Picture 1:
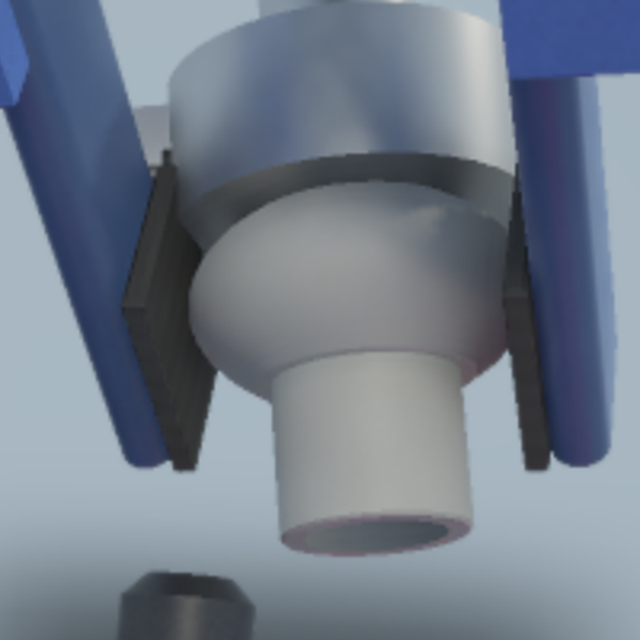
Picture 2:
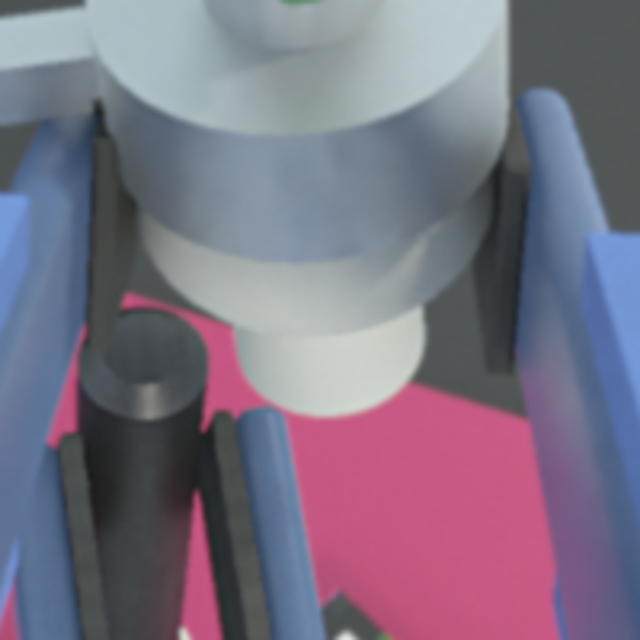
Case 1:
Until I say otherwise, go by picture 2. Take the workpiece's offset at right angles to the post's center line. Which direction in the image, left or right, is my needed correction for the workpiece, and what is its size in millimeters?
Left, 15 mm
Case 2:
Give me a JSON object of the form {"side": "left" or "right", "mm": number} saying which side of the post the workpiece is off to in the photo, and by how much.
{"side": "right", "mm": 15}
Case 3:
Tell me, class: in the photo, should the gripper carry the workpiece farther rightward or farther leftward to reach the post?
It should carry it farther leftward.
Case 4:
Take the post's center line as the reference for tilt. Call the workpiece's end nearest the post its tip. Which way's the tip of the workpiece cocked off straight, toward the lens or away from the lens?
Toward
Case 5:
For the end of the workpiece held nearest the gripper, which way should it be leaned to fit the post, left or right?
right
